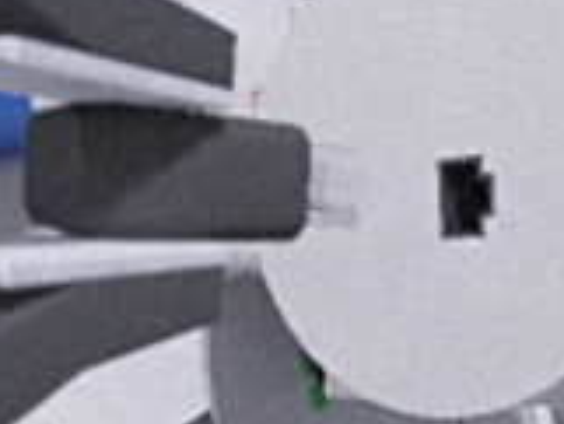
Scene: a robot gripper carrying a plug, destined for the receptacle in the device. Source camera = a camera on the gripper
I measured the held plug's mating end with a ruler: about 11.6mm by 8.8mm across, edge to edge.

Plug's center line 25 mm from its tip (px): (226, 179)
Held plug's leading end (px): (344, 187)
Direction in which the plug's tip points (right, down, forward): [0.67, -0.05, 0.74]
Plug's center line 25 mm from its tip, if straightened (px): (226, 179)
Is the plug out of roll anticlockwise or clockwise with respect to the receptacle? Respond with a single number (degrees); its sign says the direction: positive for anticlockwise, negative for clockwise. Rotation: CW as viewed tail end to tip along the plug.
-8.7
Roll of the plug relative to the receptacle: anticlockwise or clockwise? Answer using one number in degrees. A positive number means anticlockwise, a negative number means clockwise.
-8.7
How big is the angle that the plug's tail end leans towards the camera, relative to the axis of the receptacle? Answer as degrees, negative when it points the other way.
0.0
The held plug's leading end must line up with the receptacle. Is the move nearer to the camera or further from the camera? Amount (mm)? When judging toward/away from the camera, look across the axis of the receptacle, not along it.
0.9 mm further
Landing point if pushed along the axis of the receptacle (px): (465, 195)
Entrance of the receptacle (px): (461, 197)
